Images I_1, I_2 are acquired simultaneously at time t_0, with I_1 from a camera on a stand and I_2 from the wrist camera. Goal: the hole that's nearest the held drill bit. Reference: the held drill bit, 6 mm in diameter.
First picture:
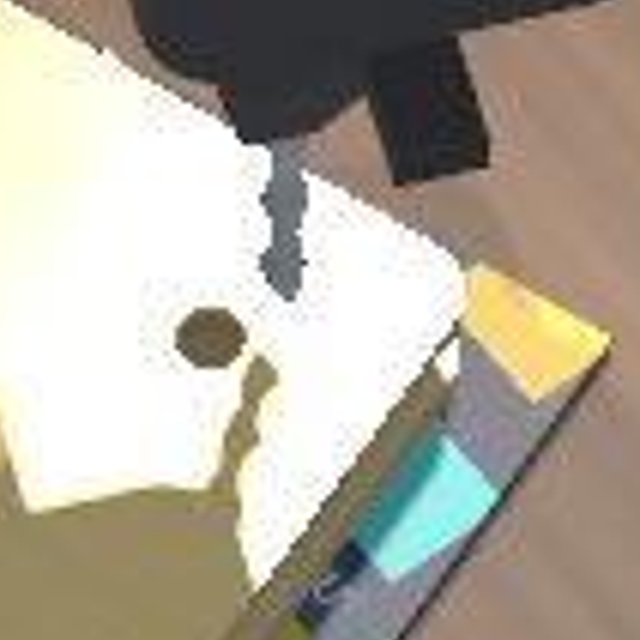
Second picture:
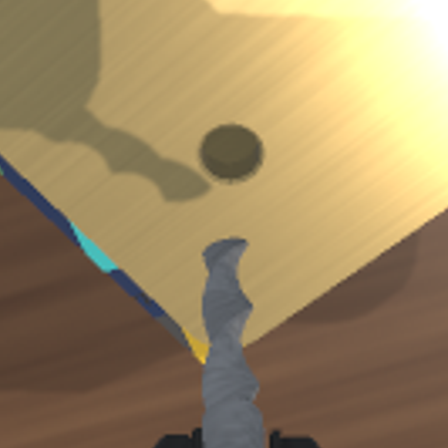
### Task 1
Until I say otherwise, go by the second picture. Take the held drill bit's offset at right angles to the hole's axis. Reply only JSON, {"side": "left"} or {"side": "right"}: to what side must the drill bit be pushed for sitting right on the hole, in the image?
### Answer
{"side": "right"}
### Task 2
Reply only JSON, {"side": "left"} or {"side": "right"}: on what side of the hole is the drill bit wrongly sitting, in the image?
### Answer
{"side": "left"}
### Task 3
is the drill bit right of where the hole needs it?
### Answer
no
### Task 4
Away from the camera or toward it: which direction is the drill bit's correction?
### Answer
Toward the camera.
